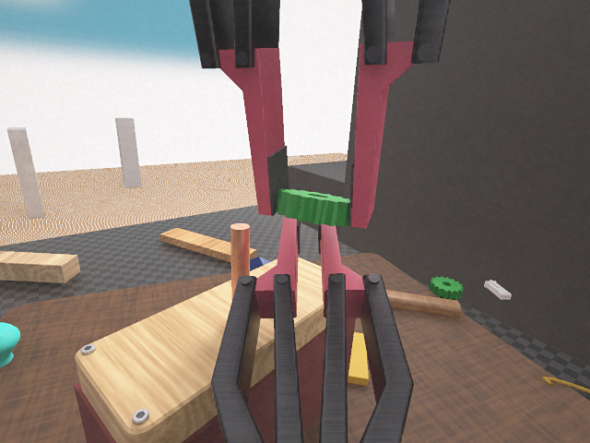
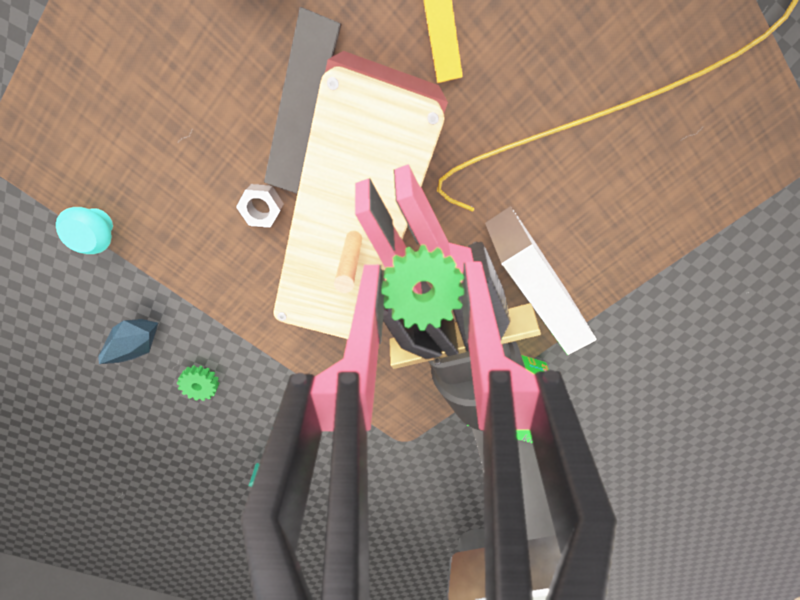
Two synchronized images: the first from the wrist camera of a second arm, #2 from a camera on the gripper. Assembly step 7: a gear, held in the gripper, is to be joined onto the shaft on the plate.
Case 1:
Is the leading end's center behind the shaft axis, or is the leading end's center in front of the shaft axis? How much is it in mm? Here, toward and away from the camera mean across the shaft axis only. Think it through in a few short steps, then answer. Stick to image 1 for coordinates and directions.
Image 1: leading end at [314, 217], shaft at [240, 226]
Image 2: leading end at [422, 283], shaft at [343, 284]
Let g be the gap along the axis, d the offset away from image 1's camera, and s the offset to the right in image 1
s ≈ 33.9 mm
In image 1 it looks 3.6 mm out along the axis: 0.93 g + 0.35 d - 0.04 s = 3.6
In image 2 it looks -7.5 mm out along the axis: 0.51 g - 0.66 d - 0.55 s = -7.5
Solving: g = 9.1 mm, d = -9.9 mm
Answer: in front, 9.9 mm
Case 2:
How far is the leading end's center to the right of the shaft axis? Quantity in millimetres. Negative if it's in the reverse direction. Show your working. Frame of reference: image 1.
Leading end at [314, 217], shaft at [240, 226]
Gap along the axis ≈ 9.0 mm
Pushed straight on, it lands at [312, 236]
Its miss has a component of 73.1 px to the right
Scale that way ≈ 2.16 px/mm
Offset = 73.1 / 2.16 = 33.8 mm
Answer: 33.8
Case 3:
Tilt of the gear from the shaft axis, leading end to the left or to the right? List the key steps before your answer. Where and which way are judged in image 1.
Leading end at [314, 217]
10 mm back along its center line: [317, 195]
If it were straight, that would be at [315, 195]
The difference has a component of 2.6 px to the right
At about 2.28 px/mm, that's 2.6 / 2.28 = 1.1 mm
Its back end leans asin(1.1 / 10) = 6° that way, so its leading end points to the left
Answer: left
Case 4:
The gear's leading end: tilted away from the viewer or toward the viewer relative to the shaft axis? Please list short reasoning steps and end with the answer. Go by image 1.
If it were straight, the gear would be seen about 71° from end-on
It's seen about 81° from end-on
Its back end leans 81 - 71 = 10° away from the viewer, so its leading end points toward the viewer
Answer: toward
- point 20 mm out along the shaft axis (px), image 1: [239, 185]
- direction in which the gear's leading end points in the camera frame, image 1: [-0.15, 0.97, 0.17]
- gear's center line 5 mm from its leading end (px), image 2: [422, 287]
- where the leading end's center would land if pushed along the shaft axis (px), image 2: [421, 273]
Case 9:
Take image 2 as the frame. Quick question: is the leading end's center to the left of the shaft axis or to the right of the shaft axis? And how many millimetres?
right, 34.3 mm
